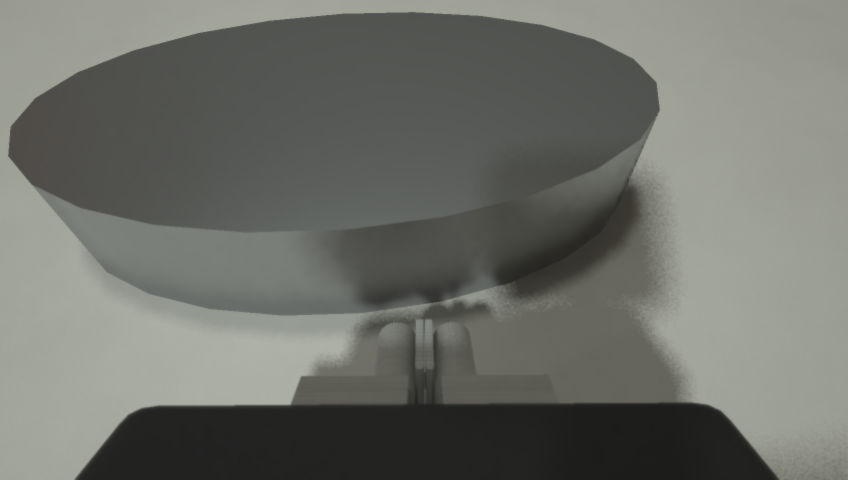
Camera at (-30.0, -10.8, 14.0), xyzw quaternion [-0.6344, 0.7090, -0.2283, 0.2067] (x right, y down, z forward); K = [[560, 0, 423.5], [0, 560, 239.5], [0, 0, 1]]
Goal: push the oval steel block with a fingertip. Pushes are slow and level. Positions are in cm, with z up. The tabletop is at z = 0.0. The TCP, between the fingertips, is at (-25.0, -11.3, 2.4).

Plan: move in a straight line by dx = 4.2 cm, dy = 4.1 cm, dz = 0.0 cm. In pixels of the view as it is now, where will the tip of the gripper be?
(247, 229)

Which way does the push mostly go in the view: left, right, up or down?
left

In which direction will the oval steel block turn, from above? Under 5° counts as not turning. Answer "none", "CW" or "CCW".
CW

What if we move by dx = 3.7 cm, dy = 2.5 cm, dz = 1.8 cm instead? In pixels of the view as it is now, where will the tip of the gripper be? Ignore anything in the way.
(296, 191)

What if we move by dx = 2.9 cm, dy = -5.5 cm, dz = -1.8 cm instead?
(607, 272)

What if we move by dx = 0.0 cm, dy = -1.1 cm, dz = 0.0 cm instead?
(472, 358)

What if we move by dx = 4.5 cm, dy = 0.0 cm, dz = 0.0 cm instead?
(406, 205)

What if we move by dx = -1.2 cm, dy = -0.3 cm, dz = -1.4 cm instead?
(442, 437)

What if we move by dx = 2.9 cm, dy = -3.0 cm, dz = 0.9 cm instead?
(533, 224)
